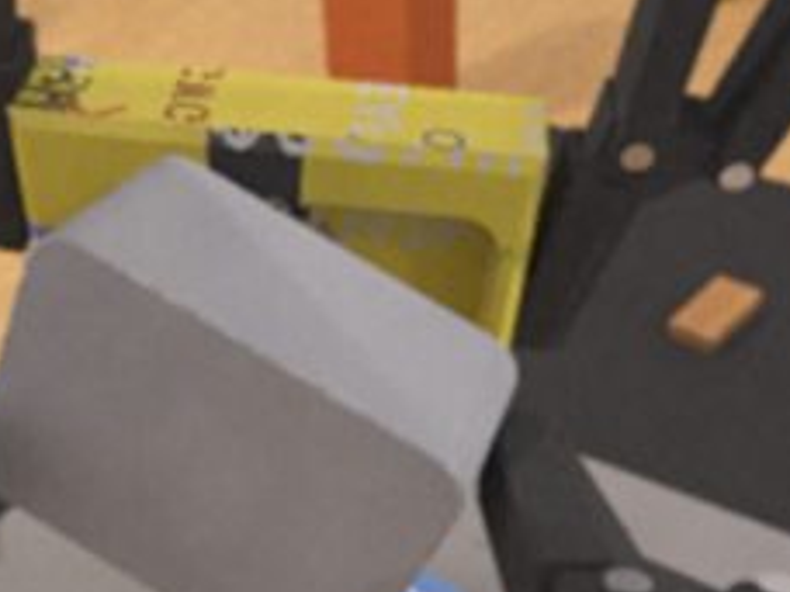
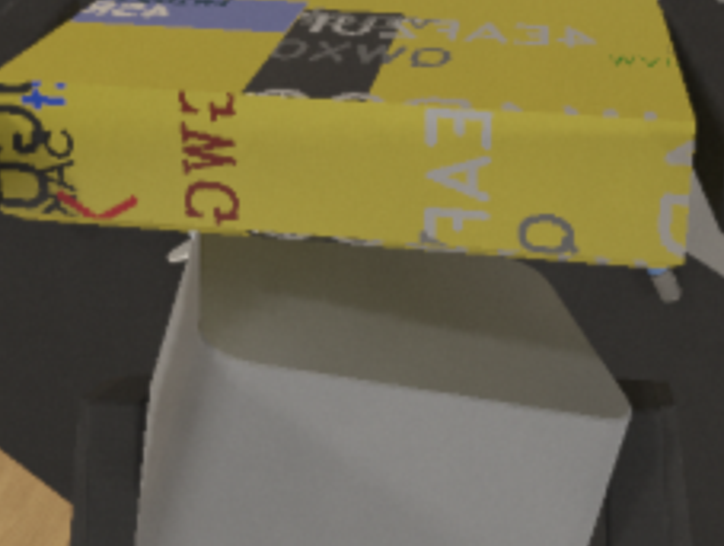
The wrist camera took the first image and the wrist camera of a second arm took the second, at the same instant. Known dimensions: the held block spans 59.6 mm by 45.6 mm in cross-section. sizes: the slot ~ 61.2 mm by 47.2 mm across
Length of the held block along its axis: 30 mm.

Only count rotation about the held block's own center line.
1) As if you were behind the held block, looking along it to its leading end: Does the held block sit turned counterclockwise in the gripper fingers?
no
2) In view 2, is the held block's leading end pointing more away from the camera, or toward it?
toward
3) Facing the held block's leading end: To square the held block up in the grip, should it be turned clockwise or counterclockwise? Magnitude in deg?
clockwise, 22°
